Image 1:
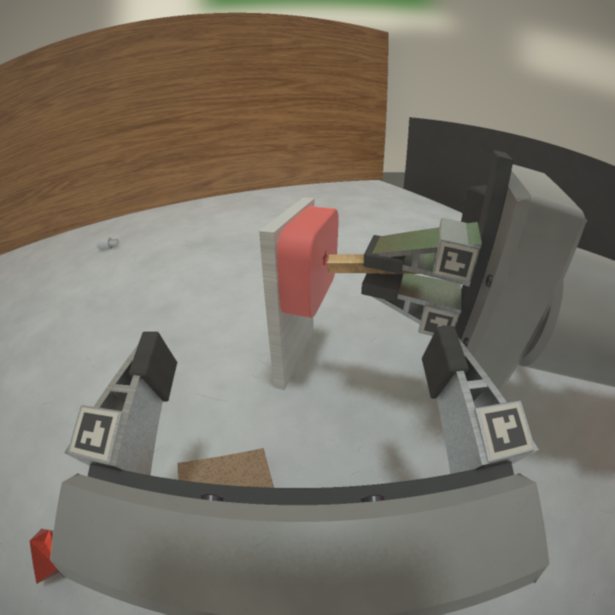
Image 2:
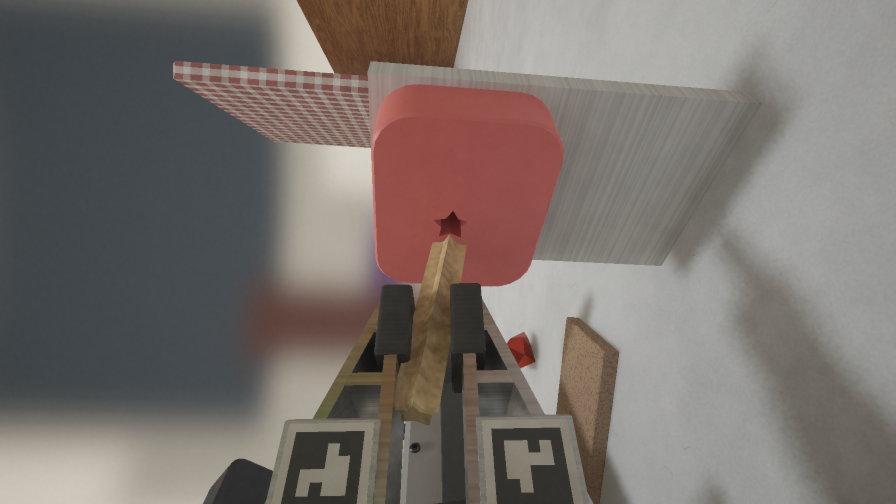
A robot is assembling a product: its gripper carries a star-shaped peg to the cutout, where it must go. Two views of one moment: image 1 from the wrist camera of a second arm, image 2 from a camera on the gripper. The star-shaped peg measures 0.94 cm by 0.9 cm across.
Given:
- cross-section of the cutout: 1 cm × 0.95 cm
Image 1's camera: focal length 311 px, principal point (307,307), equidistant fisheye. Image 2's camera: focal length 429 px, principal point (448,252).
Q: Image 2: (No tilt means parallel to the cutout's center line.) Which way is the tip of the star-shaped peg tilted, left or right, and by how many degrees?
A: Right, 9 degrees
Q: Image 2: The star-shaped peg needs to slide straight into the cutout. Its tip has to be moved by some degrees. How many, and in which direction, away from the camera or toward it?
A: 2 degrees, toward the camera.
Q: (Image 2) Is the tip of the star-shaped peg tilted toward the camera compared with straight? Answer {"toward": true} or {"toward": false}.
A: {"toward": false}
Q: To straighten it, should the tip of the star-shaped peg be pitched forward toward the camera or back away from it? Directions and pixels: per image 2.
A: The tip should be pitched forward toward the camera.
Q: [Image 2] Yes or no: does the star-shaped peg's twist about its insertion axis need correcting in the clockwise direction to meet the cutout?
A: Yes
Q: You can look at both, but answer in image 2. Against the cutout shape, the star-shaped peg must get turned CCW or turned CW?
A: CW
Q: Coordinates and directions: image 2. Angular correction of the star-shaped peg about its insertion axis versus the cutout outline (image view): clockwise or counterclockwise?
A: clockwise
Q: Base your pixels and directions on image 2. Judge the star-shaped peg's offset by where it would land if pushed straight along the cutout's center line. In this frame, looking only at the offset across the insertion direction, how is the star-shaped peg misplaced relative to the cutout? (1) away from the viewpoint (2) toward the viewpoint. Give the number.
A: 1
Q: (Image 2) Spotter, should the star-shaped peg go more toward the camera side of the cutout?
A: Yes
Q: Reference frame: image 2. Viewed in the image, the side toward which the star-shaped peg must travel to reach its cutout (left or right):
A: Right
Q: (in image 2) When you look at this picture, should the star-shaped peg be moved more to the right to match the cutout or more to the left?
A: right
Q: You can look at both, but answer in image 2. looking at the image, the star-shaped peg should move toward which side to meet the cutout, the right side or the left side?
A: the right side
